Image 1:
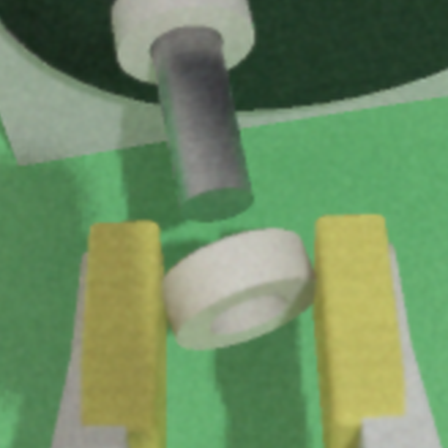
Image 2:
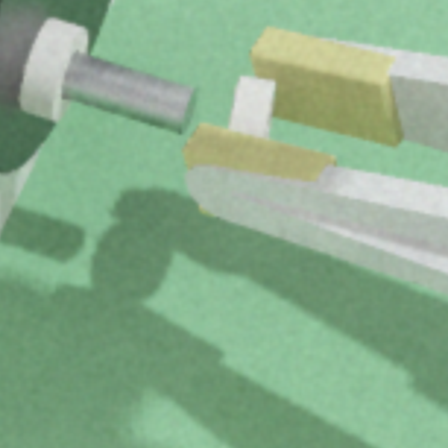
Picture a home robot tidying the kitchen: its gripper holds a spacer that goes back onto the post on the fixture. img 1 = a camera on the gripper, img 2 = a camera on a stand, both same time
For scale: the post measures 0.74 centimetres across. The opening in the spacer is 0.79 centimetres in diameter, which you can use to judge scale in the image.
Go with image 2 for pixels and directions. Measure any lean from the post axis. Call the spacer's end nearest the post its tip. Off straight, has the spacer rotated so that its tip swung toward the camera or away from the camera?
Toward the camera
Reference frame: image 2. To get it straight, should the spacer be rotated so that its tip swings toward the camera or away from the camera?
Away from the camera
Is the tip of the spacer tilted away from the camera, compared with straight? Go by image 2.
No
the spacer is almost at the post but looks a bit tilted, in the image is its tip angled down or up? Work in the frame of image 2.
its tip is angled down.
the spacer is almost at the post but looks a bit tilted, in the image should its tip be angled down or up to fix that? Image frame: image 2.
its tip should be angled up.
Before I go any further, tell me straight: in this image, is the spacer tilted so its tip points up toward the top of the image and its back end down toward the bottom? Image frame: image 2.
No
